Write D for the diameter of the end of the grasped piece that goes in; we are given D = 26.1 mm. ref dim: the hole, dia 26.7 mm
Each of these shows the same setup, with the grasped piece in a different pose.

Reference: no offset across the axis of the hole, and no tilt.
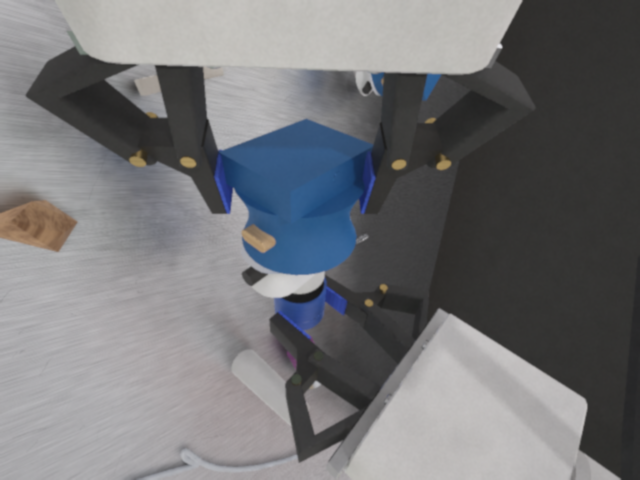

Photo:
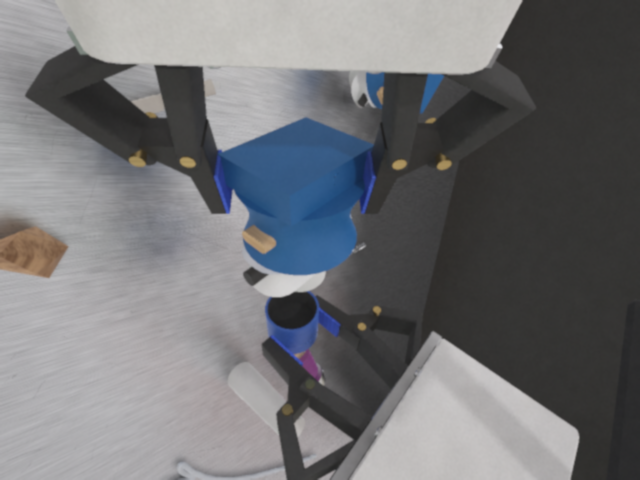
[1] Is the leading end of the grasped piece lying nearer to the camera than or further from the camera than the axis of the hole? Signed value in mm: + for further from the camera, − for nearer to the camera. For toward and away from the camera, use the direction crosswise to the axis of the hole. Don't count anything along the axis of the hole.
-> 10.6
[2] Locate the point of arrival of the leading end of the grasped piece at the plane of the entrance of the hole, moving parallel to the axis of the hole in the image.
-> [300, 291]
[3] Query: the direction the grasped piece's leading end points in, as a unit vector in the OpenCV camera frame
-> [-0.03, 0.72, 0.69]
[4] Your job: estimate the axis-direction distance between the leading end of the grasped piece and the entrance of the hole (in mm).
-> 15.7

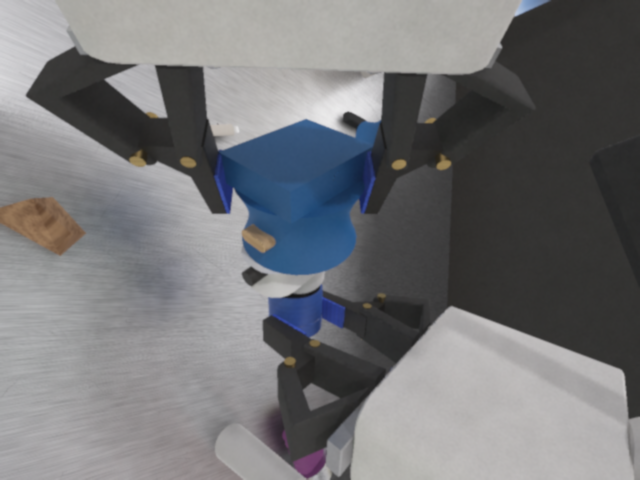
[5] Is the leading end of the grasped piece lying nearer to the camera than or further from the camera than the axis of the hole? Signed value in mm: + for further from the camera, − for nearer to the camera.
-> 0.1
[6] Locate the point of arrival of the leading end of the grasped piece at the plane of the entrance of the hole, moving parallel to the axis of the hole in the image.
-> [299, 285]
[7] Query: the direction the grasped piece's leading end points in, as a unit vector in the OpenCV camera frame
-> [-0.04, 0.74, 0.67]
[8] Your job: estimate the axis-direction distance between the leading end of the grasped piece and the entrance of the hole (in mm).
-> 6.3

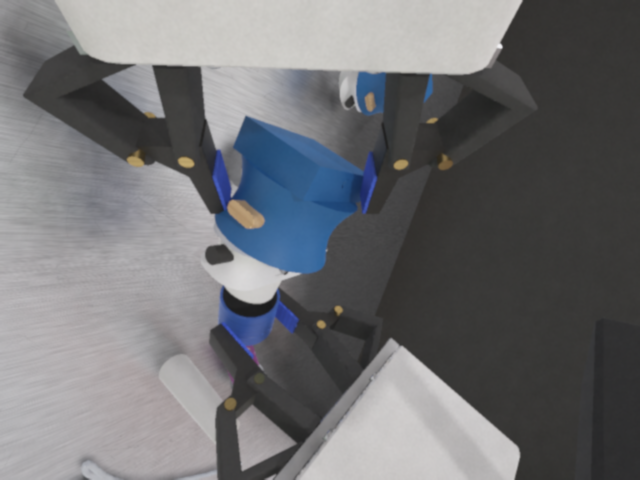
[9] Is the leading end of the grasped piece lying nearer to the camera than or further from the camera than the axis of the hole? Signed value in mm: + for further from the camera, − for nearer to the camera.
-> 0.0
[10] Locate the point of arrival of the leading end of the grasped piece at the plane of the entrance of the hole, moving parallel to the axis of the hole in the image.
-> [246, 294]
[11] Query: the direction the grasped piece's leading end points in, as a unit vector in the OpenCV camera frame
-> [-0.47, 0.81, 0.36]
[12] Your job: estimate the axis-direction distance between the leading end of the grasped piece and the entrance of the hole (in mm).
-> 6.8

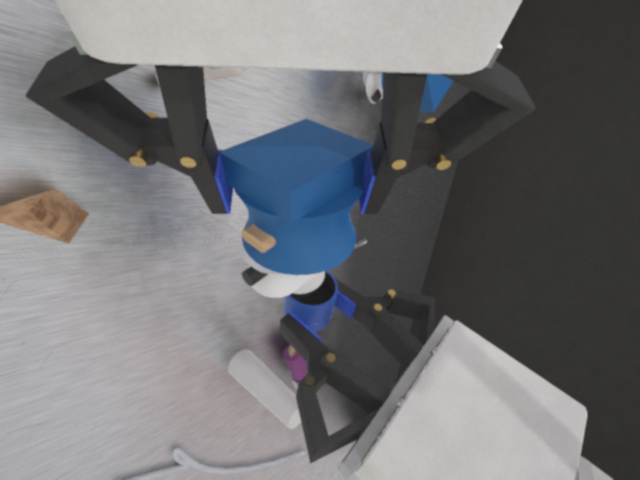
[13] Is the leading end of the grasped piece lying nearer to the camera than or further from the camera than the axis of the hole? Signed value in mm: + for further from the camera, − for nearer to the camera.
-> -0.9
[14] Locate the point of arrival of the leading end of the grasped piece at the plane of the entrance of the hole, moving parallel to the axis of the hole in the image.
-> [298, 285]
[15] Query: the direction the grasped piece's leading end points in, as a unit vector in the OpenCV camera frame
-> [-0.04, 0.74, 0.67]
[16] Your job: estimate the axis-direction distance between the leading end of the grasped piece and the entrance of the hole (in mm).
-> 8.1

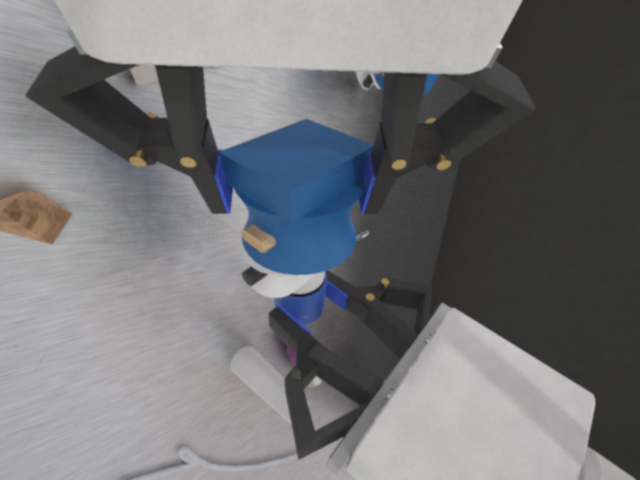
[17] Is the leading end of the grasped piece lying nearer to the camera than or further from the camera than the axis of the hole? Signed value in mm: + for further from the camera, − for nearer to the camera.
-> 0.2
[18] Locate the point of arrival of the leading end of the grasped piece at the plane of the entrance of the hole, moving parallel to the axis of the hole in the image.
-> [299, 276]
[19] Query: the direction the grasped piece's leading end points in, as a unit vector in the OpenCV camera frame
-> [-0.04, 0.74, 0.67]
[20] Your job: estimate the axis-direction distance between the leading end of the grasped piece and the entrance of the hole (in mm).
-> 1.2
